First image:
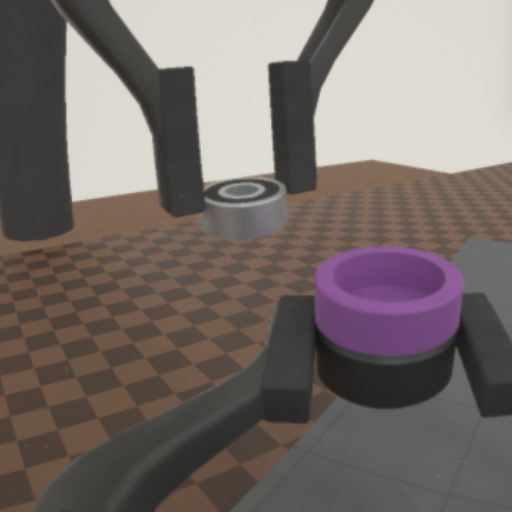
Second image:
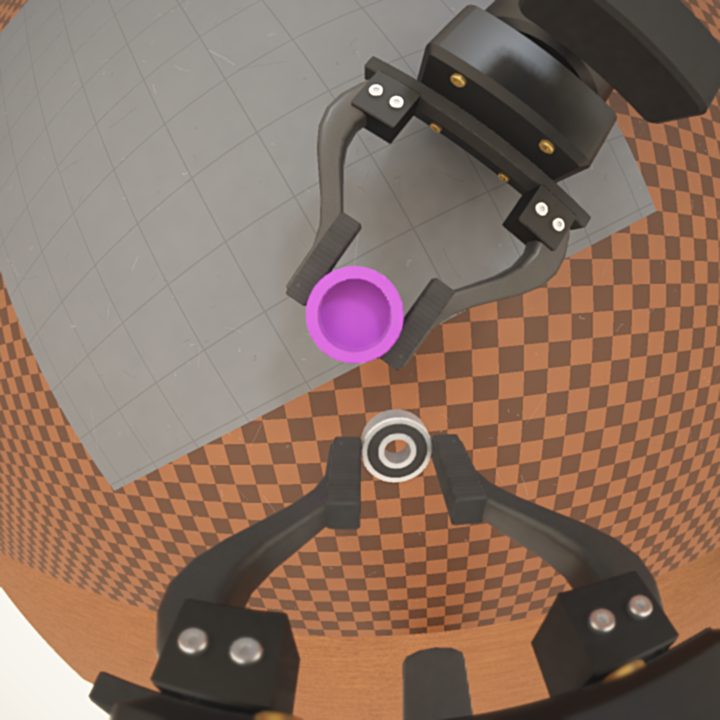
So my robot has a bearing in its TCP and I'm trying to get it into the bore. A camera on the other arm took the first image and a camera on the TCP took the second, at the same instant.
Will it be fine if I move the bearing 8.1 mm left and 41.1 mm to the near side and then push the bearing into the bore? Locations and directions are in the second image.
Yes. It's already straight, so go ahead.
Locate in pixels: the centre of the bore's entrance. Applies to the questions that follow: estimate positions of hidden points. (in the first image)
(389, 274)
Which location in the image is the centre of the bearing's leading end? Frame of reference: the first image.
(244, 221)
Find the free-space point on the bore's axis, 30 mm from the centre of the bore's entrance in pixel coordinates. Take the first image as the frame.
(393, 123)
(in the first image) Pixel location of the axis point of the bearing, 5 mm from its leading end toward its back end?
(242, 202)
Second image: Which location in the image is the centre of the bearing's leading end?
(394, 441)
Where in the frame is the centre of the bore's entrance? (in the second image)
(354, 315)
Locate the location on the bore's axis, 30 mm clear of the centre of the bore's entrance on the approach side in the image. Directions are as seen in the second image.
(350, 327)
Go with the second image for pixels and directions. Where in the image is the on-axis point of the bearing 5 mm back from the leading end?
(396, 447)
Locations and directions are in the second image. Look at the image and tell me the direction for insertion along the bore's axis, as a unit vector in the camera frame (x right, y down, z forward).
[0.01, -0.21, 0.98]
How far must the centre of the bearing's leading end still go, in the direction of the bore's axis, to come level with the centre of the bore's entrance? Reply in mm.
1.8 mm
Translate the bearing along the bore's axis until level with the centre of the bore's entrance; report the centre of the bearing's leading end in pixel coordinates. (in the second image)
(394, 438)
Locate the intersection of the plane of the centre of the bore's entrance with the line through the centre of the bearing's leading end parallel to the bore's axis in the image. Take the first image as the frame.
(244, 228)
